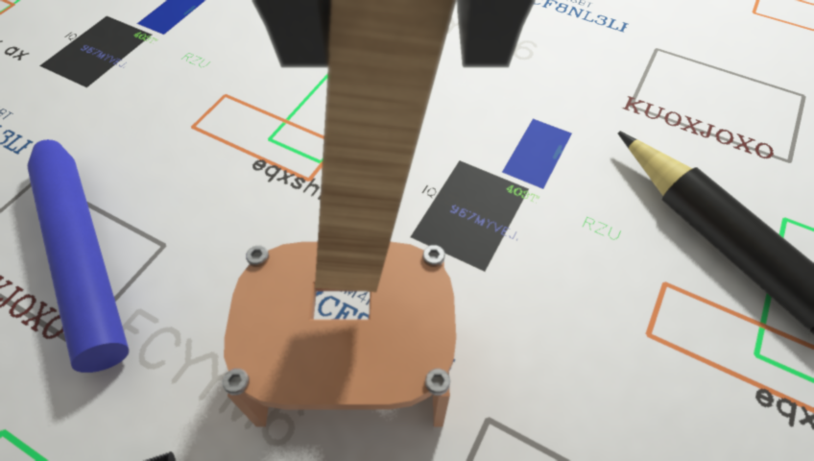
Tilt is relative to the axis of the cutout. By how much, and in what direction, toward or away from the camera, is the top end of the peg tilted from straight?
3° toward the camera
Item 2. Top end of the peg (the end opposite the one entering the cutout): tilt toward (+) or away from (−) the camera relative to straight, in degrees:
3°
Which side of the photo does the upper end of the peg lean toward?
The right.
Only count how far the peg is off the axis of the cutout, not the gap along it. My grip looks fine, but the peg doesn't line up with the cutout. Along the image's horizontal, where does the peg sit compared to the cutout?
To the right of it.
